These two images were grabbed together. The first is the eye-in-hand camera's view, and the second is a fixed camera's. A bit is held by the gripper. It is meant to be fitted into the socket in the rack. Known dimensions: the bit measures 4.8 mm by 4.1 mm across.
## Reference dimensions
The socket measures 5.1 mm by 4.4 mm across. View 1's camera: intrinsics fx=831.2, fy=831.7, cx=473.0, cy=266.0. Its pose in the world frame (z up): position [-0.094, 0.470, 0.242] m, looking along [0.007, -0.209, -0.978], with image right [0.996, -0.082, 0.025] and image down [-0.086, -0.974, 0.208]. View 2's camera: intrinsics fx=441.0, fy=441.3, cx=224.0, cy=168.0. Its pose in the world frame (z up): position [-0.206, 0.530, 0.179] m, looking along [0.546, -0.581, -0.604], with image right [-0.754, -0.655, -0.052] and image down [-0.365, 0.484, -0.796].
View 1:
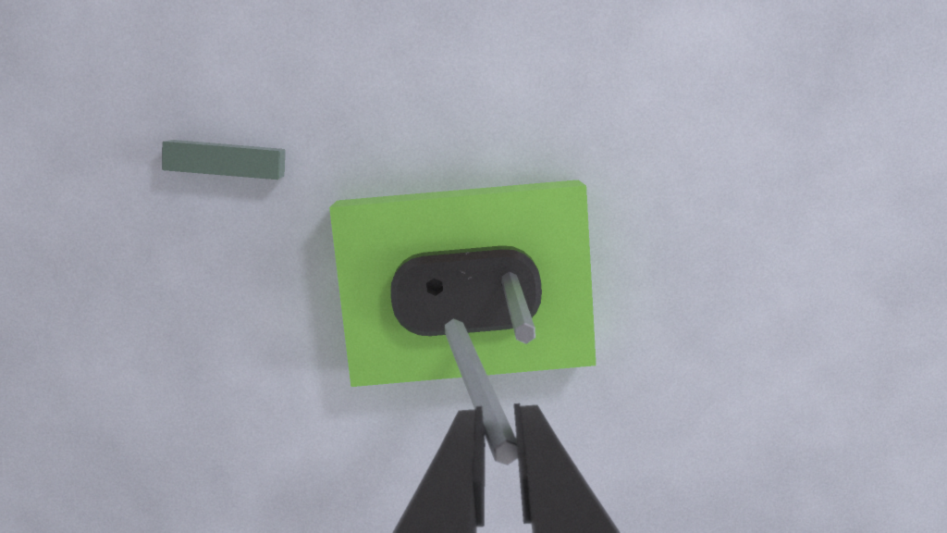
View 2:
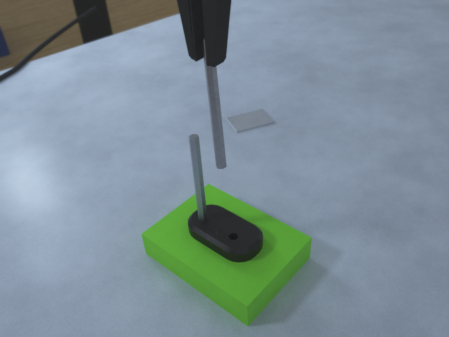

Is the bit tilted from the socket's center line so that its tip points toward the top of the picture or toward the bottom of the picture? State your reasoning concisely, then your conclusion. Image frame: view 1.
Tip at (454, 328)
50 mm back along its center line: (499, 435)
If it were straight, that would be at (454, 412)
The difference has a component of 25.0 px toward the bottom of the picture
At about 5.62 px/mm, that's 25.0 / 5.62 = 4.4 mm
Its back end leans asin(4.4 / 50) = 5° that way, so its tip points toward the top of the picture
Final answer: Up
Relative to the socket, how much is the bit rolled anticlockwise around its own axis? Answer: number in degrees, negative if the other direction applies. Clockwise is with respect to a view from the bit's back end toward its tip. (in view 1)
0
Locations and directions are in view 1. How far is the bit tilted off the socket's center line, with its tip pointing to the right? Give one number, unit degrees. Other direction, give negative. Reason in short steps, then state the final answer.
Tip at (454, 328)
50 mm back along its center line: (499, 435)
If it were straight, that would be at (454, 412)
The difference has a component of 45.1 px to the right
At about 5.98 px/mm, that's 45.1 / 5.98 = 7.5 mm
Its back end leans asin(7.5 / 50) = 9° that way, so its tip points to the left
Final answer: -9
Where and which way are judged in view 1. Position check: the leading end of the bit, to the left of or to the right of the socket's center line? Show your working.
Tip at (454, 328), socket at (434, 287)
Gap along the axis ≈ 39.9 mm
Pushed straight in, it lands at (453, 287)
Its miss has a component of 19.1 px to the right
Scale that way ≈ 3.68 px/mm
Offset = 19.1 / 3.68 = 5.2 mm
Final answer: Right
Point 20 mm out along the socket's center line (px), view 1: (432, 305)
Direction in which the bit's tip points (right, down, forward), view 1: [-0.18, -0.29, 0.94]
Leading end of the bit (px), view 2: (221, 167)
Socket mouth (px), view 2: (233, 236)
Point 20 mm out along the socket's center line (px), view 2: (231, 206)
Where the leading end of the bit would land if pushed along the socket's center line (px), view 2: (226, 231)
